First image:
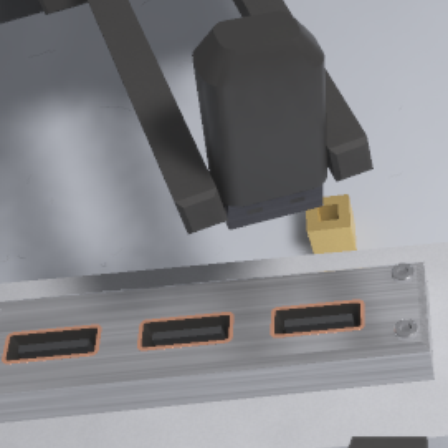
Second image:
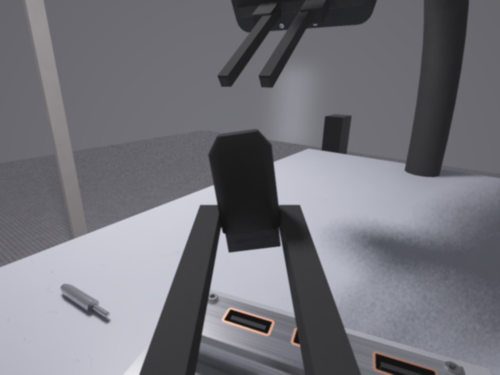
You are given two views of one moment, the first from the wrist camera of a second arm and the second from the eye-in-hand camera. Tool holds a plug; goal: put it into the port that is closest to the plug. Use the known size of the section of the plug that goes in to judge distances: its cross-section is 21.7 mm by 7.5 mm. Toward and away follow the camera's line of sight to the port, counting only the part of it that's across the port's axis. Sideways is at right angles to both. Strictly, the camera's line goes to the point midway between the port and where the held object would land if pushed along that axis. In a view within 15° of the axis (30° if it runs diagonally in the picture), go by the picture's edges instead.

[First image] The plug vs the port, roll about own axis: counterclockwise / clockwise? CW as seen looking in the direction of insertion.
Counterclockwise
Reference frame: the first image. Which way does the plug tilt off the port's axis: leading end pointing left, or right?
Left
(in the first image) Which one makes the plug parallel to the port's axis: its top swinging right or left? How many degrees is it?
Left, 9 degrees
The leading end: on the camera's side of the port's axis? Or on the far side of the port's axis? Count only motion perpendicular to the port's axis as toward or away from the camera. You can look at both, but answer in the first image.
Far side
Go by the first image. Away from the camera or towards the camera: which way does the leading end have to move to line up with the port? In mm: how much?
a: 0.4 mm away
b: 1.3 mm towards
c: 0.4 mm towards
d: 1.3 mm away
b
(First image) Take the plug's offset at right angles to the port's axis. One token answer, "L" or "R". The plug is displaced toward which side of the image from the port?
L
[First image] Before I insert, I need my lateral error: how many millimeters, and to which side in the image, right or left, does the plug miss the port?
2.2 mm, left
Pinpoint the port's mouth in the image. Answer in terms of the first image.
[317, 318]
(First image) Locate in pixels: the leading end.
[271, 206]
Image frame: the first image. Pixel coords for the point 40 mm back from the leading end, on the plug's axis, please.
[259, 61]
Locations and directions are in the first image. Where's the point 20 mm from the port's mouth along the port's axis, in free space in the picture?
[302, 269]
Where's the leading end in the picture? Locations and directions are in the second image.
[254, 245]
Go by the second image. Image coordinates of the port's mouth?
[247, 321]
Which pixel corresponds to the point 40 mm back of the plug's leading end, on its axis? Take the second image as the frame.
[240, 152]
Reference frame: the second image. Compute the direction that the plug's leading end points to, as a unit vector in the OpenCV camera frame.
[0.14, 0.95, 0.29]
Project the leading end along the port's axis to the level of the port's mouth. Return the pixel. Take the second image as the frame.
[252, 323]
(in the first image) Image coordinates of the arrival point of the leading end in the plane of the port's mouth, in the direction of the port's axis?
[308, 317]
